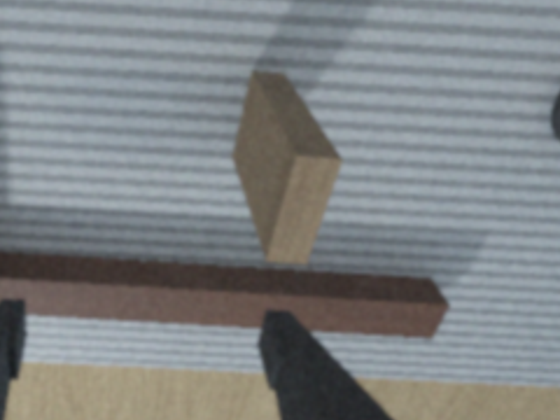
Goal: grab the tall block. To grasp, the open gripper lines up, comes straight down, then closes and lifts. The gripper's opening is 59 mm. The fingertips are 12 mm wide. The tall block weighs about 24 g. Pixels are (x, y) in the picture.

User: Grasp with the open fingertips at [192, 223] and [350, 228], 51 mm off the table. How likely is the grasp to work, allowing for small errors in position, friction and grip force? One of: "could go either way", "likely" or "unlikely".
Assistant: likely
